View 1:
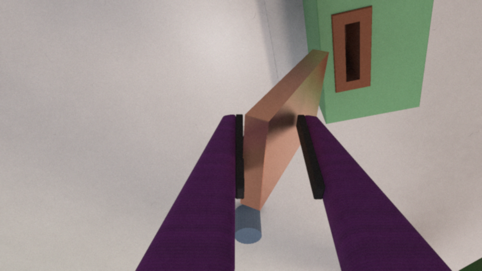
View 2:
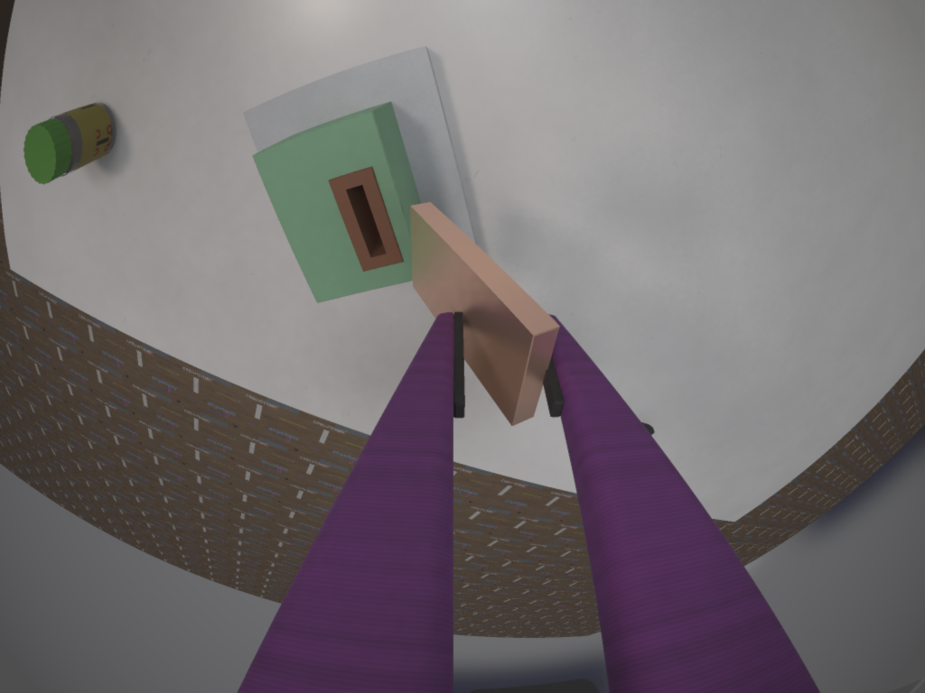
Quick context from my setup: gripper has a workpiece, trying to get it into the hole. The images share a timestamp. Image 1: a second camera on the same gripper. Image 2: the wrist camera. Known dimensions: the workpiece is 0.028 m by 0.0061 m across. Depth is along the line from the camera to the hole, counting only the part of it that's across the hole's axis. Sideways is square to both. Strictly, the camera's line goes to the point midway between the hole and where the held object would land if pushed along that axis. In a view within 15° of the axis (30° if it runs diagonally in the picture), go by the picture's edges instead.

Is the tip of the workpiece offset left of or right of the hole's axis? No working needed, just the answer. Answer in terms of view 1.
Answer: left

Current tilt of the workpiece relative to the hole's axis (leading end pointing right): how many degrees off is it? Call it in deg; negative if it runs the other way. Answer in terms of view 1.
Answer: +18

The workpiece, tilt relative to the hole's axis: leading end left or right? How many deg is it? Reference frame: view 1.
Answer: right, 18 deg

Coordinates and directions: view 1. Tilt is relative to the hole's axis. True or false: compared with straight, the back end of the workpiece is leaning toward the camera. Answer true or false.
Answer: true

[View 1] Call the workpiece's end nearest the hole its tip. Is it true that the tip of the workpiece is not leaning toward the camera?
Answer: Yes

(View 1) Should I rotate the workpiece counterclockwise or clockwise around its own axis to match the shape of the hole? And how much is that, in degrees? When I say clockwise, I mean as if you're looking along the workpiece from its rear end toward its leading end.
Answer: counterclockwise, 14 deg

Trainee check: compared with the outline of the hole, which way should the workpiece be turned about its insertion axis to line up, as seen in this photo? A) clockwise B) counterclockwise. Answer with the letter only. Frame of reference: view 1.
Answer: B

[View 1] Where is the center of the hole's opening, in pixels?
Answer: (352, 53)

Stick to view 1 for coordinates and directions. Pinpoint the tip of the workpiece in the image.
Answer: (314, 85)

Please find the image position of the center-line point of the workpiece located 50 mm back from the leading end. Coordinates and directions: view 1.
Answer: (266, 149)

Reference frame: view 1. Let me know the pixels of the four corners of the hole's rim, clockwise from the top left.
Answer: (344, 24), (359, 21), (359, 79), (346, 82)

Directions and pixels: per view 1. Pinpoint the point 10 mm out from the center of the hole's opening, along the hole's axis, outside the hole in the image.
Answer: (359, 63)

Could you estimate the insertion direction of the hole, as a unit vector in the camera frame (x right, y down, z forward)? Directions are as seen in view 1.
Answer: [-0.01, -0.61, 0.79]

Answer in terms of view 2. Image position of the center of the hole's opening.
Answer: (366, 222)

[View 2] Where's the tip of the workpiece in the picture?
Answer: (420, 246)

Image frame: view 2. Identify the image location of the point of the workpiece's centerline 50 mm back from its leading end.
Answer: (511, 354)

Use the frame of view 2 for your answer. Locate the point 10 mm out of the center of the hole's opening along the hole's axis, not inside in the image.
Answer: (360, 233)

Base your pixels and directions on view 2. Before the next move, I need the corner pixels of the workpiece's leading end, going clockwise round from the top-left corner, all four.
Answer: (410, 205), (430, 201), (430, 281), (412, 286)

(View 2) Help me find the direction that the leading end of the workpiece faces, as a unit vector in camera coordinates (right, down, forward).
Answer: [-0.46, -0.62, 0.63]

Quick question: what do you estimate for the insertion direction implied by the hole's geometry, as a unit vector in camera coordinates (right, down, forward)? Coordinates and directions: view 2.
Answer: [-0.01, -0.61, 0.79]

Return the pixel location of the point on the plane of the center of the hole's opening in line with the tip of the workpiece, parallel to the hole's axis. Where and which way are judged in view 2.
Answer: (426, 215)

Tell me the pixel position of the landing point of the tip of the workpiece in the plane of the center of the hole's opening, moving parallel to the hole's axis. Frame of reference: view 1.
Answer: (303, 57)
